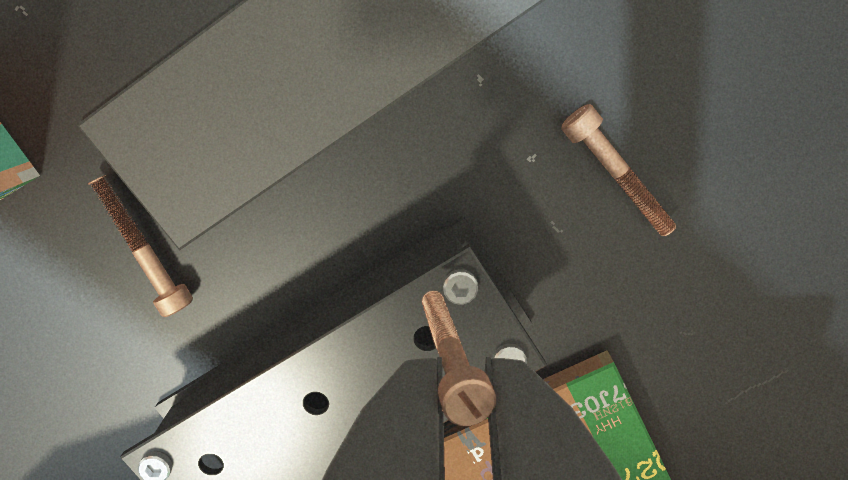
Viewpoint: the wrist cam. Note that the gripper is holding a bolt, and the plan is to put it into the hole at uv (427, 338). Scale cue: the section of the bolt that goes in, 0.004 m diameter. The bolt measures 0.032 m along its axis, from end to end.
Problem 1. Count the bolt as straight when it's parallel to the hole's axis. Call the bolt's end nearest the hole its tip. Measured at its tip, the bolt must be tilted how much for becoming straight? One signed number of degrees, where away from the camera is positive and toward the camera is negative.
+5°
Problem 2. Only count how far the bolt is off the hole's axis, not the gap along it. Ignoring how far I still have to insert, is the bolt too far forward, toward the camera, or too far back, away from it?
It's too far forward.
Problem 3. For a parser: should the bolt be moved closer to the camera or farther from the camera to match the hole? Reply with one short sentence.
It should be moved farther from the camera.
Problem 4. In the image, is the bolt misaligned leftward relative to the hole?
No
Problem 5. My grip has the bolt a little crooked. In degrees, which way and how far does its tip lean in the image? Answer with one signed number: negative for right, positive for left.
8°
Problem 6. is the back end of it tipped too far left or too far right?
right
